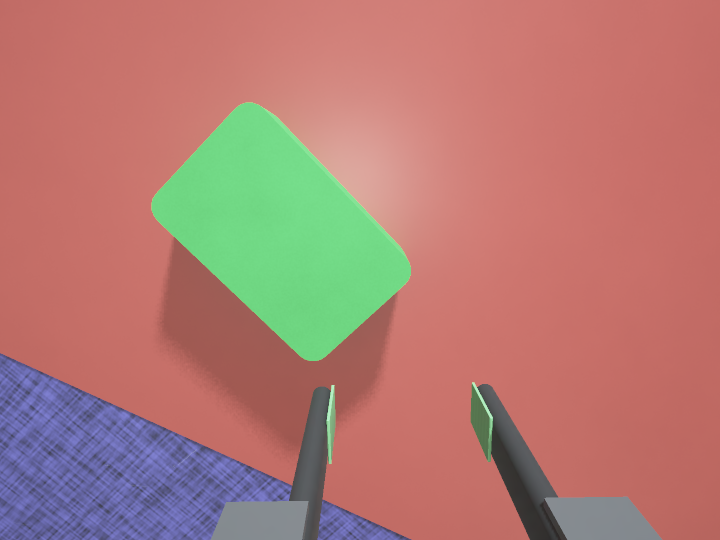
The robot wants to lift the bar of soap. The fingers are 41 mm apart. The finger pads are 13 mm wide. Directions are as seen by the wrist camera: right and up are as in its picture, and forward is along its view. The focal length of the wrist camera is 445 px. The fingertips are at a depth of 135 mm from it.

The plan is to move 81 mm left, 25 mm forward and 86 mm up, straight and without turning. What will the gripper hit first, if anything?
The bar of soap

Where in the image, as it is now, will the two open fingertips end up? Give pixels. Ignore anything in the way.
(112, 141) and (226, 139)
